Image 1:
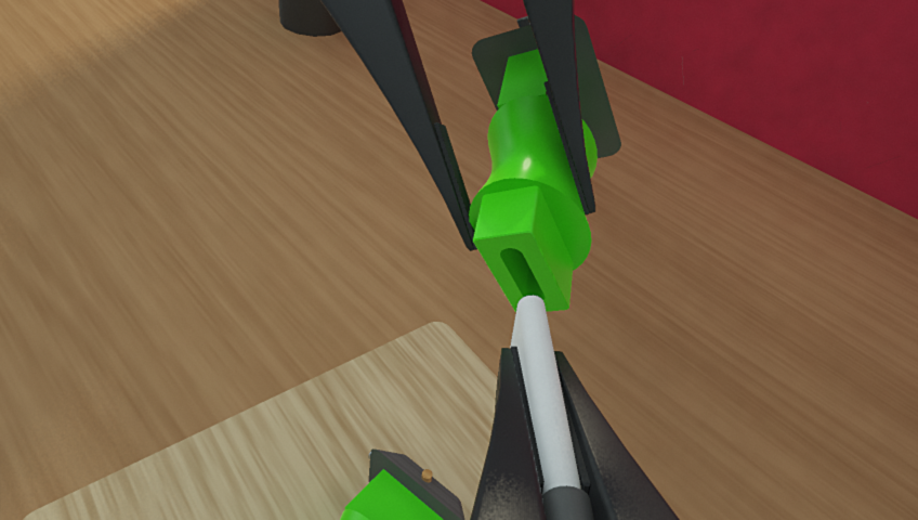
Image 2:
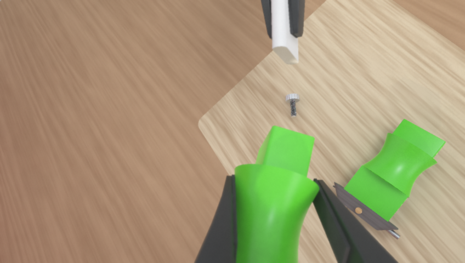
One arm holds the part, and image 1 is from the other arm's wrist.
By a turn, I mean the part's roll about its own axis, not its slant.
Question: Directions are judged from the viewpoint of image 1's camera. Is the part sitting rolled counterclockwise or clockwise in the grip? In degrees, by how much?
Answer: counterclockwise, 1°
